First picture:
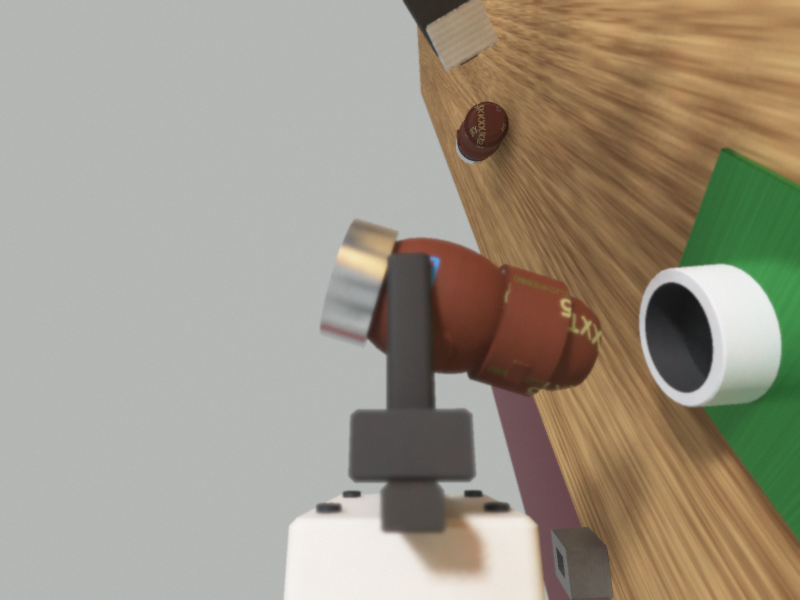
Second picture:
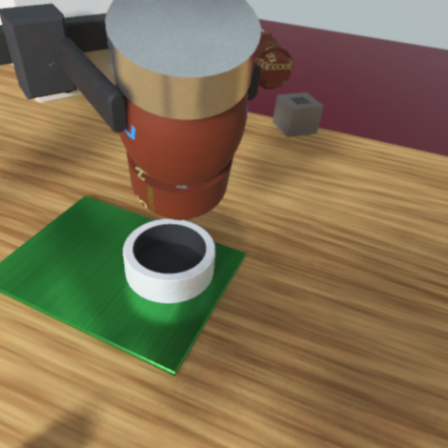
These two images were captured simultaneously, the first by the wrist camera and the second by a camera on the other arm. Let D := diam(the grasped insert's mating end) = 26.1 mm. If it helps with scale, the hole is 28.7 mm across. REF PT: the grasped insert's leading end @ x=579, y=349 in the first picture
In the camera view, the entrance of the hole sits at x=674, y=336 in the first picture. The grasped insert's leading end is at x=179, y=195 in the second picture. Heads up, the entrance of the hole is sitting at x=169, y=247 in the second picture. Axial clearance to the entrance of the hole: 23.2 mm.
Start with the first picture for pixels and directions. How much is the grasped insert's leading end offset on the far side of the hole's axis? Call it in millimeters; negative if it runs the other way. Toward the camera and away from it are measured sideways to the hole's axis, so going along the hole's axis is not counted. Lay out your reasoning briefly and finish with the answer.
The first picture: tip at x=579, y=349, hole at x=674, y=336
The second picture: tip at x=179, y=195, hole at x=169, y=247
Let g be the gap along the axis, d the offset away from the first picture's camera, and s the offset downward in the first picture
s ≈ 1.3 mm
In the first picture it looks 22.1 mm out along the axis: 0.87 g + 0.5 d = 22.1
In the second picture it looks 3.6 mm across the axis (right is positive): 0.96 d - 0.27 s = 3.6
Solving: g = 23.0 mm, d = 4.1 mm
Answer: 4.1

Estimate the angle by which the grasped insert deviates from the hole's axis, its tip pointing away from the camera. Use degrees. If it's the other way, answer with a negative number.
6

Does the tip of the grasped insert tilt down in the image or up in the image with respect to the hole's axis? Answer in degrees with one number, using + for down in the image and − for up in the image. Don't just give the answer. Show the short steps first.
Tip at x=579, y=349
50 mm back along its center line: x=403, y=296
If it were straight, that would be at x=395, y=364
The difference has a component of 66.3 px up in the image
At about 3.68 px/mm, that's 66.3 / 3.68 = 18.0 mm
Its tail end leans asin(18.0 / 50) = 21° that way, so its tip points down in the image
Answer: 21

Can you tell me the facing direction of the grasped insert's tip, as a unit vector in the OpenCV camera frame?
[0.96, 0.29, 0.02]

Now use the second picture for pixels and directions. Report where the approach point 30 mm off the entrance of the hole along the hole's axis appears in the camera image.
x=169, y=182

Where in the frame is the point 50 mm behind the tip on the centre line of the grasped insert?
x=182, y=87

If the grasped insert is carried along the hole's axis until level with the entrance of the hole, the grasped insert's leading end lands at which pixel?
x=178, y=242

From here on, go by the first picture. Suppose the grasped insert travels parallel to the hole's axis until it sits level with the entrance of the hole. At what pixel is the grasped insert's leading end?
x=666, y=342

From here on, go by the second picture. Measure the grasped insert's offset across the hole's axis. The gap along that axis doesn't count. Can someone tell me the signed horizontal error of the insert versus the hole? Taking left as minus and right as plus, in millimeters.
+3.6 mm

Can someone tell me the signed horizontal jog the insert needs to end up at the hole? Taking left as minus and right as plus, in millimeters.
-3.6 mm
